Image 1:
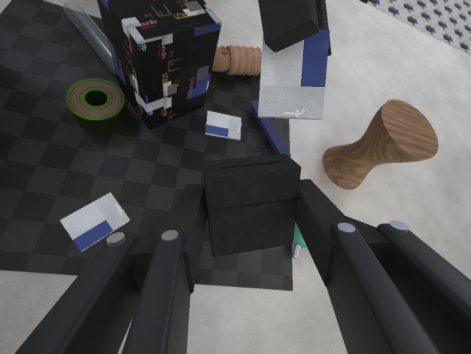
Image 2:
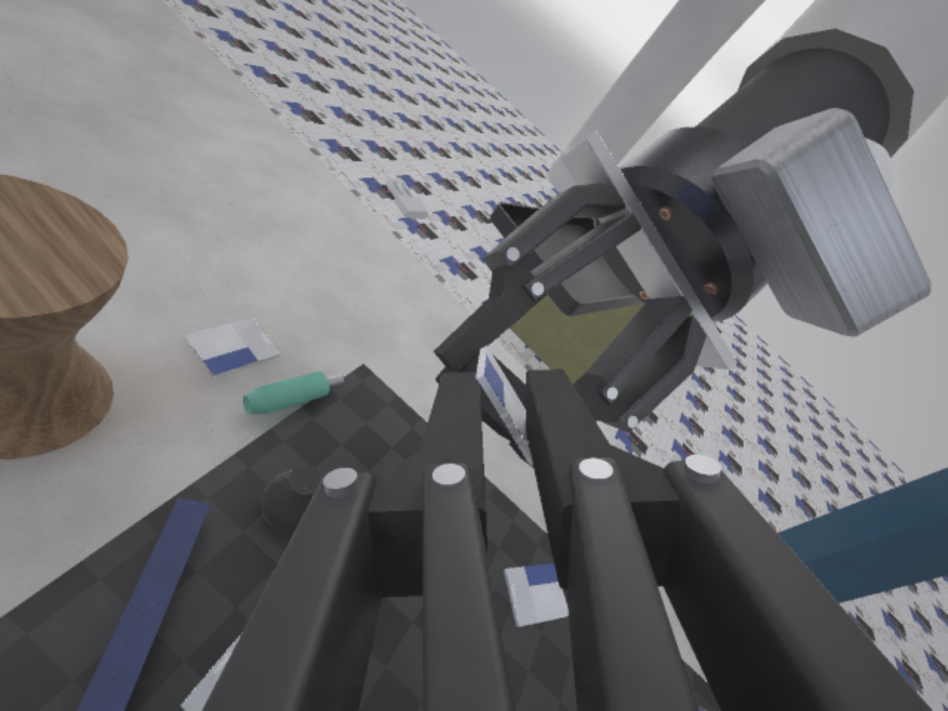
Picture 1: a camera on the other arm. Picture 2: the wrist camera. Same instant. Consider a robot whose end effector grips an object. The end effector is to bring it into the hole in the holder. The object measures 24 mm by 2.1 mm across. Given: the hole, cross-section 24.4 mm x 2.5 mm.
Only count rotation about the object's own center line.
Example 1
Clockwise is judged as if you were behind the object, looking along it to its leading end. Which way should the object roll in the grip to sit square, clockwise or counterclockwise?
clockwise
